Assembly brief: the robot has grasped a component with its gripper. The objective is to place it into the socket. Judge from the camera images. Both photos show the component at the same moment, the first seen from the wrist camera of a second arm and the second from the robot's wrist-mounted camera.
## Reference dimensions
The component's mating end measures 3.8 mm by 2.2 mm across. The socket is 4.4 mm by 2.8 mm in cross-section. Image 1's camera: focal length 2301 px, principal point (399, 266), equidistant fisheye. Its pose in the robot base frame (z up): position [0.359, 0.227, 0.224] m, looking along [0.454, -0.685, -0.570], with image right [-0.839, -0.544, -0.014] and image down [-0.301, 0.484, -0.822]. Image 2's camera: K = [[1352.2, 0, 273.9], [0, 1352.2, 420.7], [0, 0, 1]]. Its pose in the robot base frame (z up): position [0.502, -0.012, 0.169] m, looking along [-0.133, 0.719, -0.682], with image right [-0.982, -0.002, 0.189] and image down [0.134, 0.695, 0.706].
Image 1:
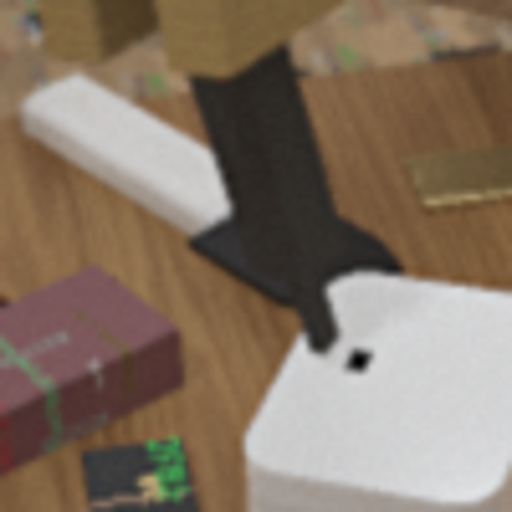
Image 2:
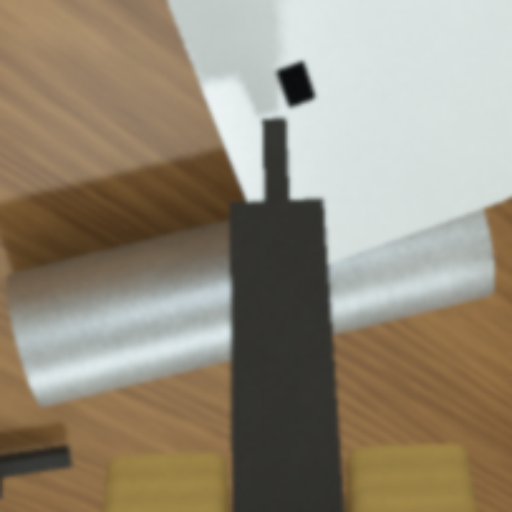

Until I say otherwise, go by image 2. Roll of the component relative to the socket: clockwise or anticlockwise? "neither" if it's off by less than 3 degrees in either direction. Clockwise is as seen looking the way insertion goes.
Clockwise
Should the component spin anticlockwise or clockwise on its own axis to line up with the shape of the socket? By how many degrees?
14 degrees anticlockwise
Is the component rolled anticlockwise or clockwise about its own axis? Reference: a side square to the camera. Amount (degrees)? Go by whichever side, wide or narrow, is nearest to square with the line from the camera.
1 degree anticlockwise
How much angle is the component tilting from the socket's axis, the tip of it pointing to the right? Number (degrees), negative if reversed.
+11
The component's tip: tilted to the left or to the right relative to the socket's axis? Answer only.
Right
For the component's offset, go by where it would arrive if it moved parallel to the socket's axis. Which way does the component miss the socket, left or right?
left
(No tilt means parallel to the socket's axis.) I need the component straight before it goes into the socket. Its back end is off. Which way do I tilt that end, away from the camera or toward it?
Toward the camera.
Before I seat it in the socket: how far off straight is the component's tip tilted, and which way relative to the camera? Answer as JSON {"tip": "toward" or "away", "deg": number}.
{"tip": "toward", "deg": 4}
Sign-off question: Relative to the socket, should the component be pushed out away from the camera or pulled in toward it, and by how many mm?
In toward the camera, 2.0 mm
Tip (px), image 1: (325, 345)
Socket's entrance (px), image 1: (358, 361)
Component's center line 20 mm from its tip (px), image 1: (281, 203)
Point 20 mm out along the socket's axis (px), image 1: (354, 215)
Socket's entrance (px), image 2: (296, 84)
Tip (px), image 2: (274, 133)
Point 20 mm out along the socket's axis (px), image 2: (346, 219)
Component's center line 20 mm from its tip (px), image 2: (281, 300)
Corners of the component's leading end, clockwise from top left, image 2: (261, 117), (286, 116), (288, 149), (263, 150)
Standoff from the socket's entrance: 0.31 cm
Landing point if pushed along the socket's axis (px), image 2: (268, 114)
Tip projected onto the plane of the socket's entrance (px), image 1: (326, 366)
